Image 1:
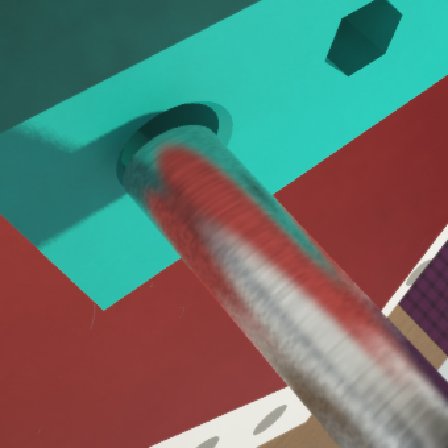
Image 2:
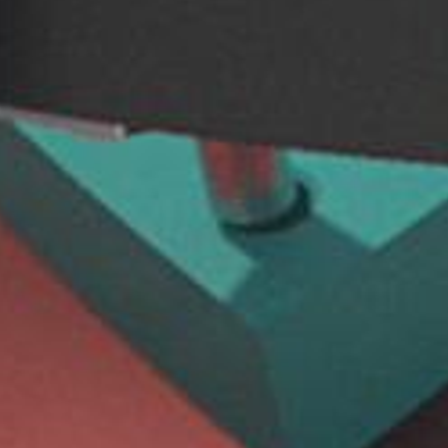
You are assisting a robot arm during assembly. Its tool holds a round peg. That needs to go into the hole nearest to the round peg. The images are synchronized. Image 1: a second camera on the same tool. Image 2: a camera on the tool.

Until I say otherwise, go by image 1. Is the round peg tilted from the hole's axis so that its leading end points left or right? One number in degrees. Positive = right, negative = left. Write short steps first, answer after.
Leading end at (166, 156)
50 mm back along its center line: (391, 409)
If it were straight, that would be at (391, 409)
The difference has a component of 0.0 px left
At about 8.77 px/mm, that's 0.0 / 8.77 = 0.0 mm
Its tail end leans asin(0.0 / 50) = 0° that way
So: 0
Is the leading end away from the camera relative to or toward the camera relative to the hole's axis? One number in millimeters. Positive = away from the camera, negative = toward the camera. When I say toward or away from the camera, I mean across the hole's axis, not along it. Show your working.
Image 1: leading end at (166, 156), hole at (178, 148)
Image 2: leading end at (252, 201), hole at (264, 197)
Let g be the gap along the axis, d the offset away from image 1's camera, and s the offset to the right in image 1
s ≈ -1.9 mm
In image 1 it looks 0.0 mm out along the axis: 0.81 g + 0.59 d + 0.01 s = 0.0
In image 2 it looks -2.0 mm across the axis (right is positive): 0.77 d - 0.64 s = -2.0
Solving: g = 3.1 mm, d = -4.2 mm
So: -4.2
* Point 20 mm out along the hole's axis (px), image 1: (255, 234)
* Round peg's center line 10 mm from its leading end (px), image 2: (242, 154)
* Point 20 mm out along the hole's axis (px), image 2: (246, 102)
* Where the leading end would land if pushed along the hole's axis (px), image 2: (255, 215)
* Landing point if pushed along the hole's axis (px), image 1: (155, 143)
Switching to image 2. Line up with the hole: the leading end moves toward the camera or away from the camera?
Away
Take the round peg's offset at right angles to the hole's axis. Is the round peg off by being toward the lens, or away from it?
Toward the lens, 4.2 mm.
